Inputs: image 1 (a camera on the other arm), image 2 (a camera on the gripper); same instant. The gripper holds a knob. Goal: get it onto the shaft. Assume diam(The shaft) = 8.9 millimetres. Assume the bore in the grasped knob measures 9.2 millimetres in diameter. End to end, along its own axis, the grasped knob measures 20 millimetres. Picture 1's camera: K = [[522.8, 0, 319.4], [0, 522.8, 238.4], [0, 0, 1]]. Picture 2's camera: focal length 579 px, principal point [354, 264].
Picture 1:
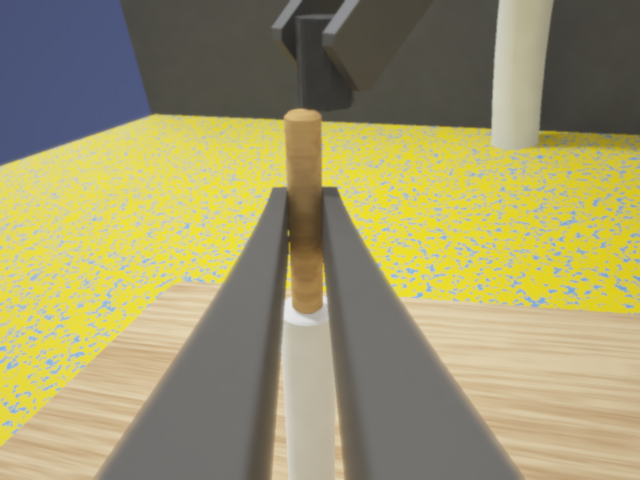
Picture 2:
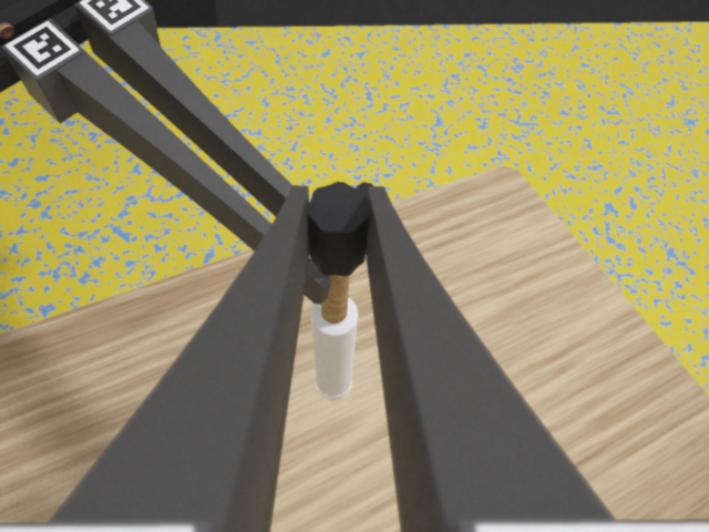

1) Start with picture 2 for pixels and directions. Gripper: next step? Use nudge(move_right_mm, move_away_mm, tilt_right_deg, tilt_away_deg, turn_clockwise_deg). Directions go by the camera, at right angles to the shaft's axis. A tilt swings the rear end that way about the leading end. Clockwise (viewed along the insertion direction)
nudge(-0.8, 8.6, 0, -1, 0)
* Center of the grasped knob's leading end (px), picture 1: [326, 104]
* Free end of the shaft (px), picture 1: [302, 112]
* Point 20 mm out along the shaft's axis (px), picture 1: [300, 20]
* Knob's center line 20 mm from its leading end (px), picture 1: [325, 17]
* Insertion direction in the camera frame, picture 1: [0.01, 0.89, 0.45]
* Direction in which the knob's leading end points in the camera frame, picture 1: [0.02, 0.89, 0.46]
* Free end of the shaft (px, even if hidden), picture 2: [335, 225]
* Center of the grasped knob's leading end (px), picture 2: [337, 253]
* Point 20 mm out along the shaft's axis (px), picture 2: [335, 177]
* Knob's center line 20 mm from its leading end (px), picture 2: [338, 207]
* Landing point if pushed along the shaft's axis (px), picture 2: [337, 254]
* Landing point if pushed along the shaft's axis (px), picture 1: [326, 105]
